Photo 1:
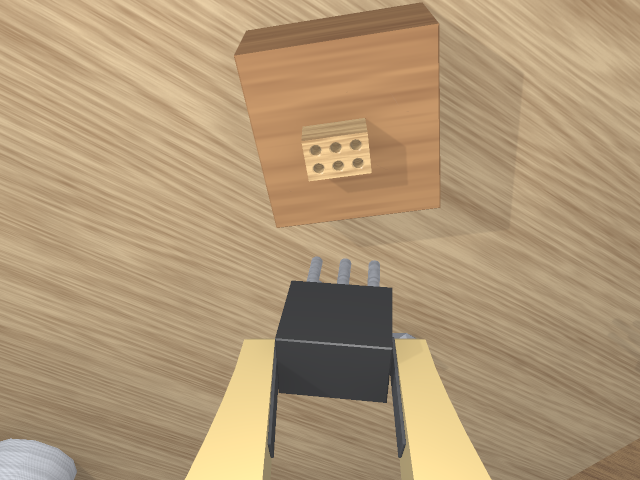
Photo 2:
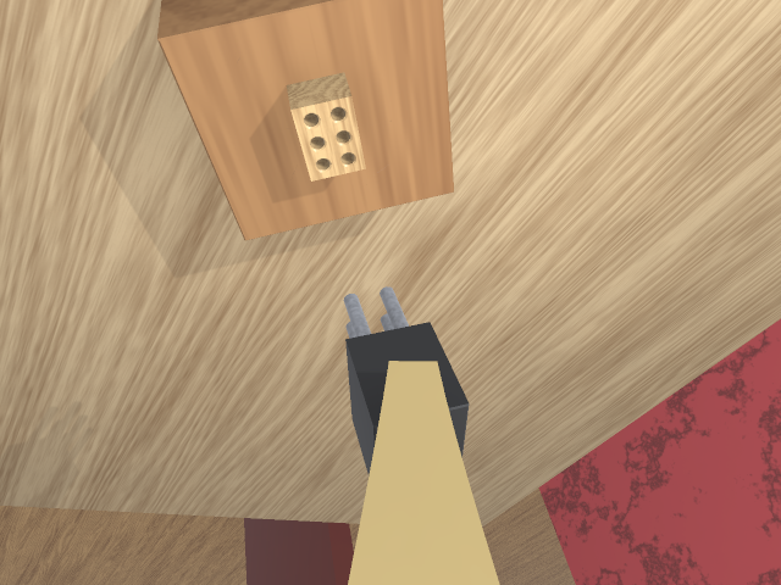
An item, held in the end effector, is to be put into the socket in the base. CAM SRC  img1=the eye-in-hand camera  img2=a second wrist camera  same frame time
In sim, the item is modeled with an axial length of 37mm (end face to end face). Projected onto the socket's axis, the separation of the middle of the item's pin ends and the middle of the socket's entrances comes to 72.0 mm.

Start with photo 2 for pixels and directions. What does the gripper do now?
Tilt the item's tail end 5° to the left and 6° away from the viewer, pivoting on its tip. Turn it 8° anticlockwise, as seen from its tail end. Shift the item 0.8 mm to the right. Then push it straight in.
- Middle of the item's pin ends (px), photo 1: (345, 274)
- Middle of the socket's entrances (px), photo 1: (337, 157)
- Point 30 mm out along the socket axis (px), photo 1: (339, 196)
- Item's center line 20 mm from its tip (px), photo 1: (339, 321)
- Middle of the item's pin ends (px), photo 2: (369, 322)
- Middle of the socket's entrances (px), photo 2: (330, 141)
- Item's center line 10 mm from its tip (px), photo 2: (381, 353)
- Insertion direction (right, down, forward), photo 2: [-0.20, -0.74, 0.65]
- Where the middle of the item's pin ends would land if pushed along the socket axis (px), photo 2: (328, 142)
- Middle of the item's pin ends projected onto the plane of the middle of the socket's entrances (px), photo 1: (338, 159)
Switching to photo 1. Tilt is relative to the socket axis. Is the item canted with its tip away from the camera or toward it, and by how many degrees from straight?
Tip away from the camera, 5°
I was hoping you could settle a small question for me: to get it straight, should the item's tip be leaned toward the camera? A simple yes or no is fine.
Yes
